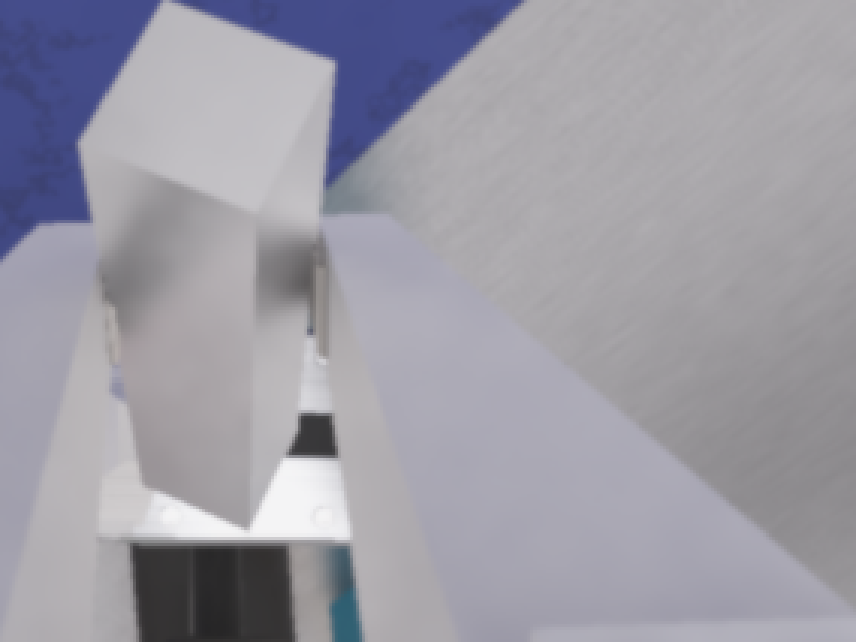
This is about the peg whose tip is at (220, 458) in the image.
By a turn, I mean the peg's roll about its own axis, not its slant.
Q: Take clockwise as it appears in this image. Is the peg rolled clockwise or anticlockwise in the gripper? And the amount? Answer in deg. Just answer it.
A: 27° clockwise
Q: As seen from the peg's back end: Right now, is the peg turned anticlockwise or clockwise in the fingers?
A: clockwise
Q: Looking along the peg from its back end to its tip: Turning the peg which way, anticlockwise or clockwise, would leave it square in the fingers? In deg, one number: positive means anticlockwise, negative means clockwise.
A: 27
